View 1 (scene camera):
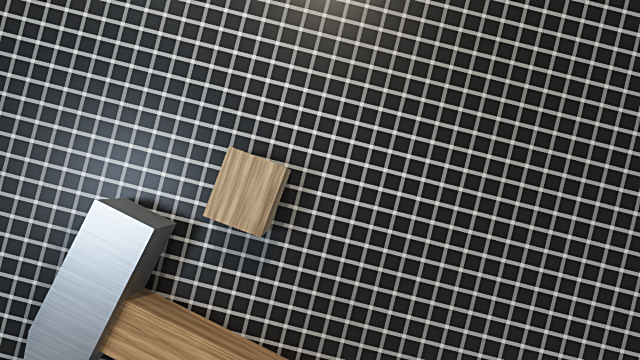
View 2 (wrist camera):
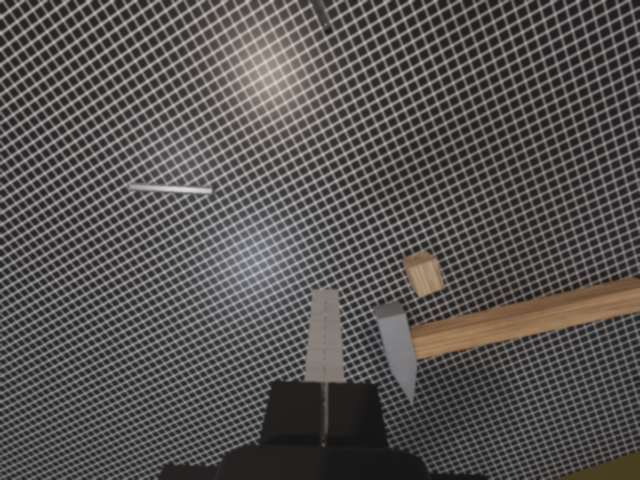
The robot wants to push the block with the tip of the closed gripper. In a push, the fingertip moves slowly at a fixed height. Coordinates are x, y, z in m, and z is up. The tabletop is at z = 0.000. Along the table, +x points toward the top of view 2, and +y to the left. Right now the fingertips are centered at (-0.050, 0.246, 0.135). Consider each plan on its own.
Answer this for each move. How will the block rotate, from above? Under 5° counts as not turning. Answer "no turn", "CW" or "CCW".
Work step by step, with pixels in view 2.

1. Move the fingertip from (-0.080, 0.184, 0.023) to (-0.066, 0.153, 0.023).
Center of mass: (422, 273)
Path: (387, 276) to (420, 263)
Looking along the push, its line passes 0.014 m left of the center of mass.
Pushing on the left turns it clockwise.
Answer: CW

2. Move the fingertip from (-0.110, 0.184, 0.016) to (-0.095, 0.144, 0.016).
Center of mass: (422, 273)
Path: (385, 301) to (424, 288)
Looking along the push, its line passes 0.016 m right of the center of mass.
Pushing on the right turns it counterclockwise.
Answer: CCW

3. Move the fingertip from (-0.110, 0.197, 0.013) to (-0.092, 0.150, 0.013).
Center of mass: (422, 273)
Path: (372, 300) to (417, 284)
Looking along the push, its line passes 0.011 m right of the center of mass.
Pushing on the right turns it counterclockwise.
Answer: CCW
